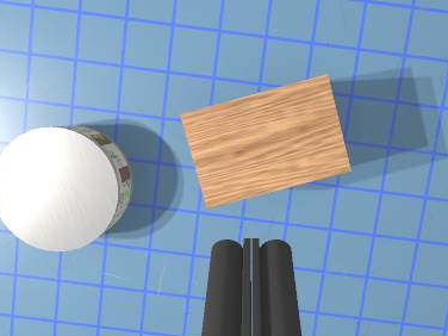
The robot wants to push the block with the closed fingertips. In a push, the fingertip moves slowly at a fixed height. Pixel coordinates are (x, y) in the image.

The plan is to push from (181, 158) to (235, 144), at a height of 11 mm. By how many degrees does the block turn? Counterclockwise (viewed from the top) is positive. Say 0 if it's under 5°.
0
